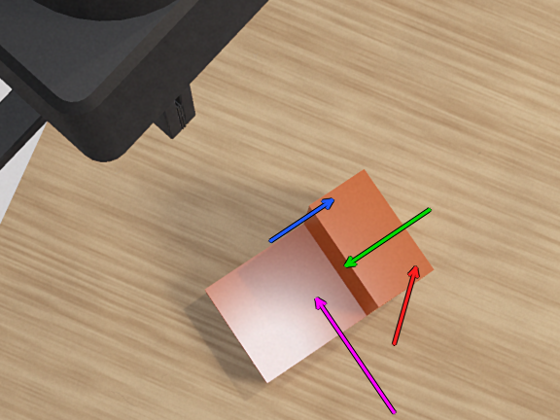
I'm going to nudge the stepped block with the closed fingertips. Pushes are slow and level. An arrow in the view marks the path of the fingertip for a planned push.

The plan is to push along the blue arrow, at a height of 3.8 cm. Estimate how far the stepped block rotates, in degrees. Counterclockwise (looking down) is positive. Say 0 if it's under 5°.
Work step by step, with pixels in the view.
The push goes from (270, 240) to (331, 200).
In the view, it goes mostly right.
The center of mass is at (336, 267).
The push's line passes above the center of mass.
Pushing right, above the center of mass, turns it clockwise.
Answer: -27
